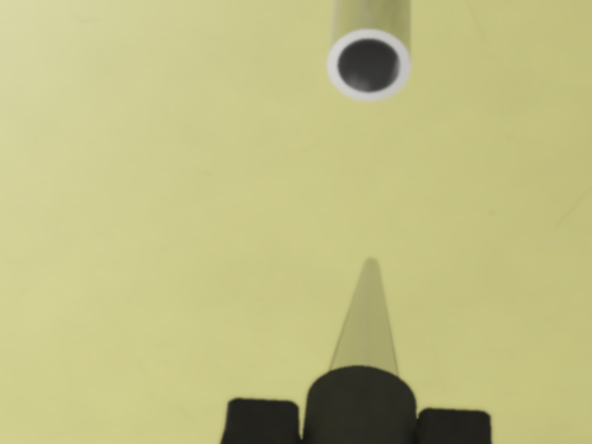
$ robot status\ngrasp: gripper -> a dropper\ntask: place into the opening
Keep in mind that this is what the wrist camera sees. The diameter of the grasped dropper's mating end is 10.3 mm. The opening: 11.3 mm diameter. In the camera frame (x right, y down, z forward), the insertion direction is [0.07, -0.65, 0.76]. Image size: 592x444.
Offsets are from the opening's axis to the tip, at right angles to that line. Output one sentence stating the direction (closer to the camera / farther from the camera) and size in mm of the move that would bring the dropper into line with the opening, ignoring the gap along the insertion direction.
Move it 1.7 mm farther from the camera.
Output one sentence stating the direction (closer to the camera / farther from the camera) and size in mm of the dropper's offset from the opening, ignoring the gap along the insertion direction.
The dropper is 1.7 mm closer to the camera.
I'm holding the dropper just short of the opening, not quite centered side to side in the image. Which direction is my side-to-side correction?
Leftward.
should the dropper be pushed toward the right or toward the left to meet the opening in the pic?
toward the left
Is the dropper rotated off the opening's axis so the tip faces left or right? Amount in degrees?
1° right
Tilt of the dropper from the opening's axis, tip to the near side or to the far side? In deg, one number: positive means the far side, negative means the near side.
0
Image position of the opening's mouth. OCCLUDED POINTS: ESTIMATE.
(368, 65)
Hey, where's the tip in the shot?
(371, 262)
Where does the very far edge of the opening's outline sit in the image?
(367, 92)
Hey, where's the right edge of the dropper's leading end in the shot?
(378, 263)
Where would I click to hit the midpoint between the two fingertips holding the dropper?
(357, 438)
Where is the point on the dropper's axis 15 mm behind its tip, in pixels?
(365, 340)
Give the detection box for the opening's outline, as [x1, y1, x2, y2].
[337, 38, 400, 92]
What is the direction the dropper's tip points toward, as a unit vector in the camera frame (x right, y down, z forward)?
[0.09, -0.65, 0.76]
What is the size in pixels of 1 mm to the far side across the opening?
4.9
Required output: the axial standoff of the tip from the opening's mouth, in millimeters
54.0
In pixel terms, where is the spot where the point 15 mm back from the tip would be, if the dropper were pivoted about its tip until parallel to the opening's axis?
(368, 340)
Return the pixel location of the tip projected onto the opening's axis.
(358, 271)
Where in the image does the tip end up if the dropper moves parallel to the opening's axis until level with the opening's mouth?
(379, 58)
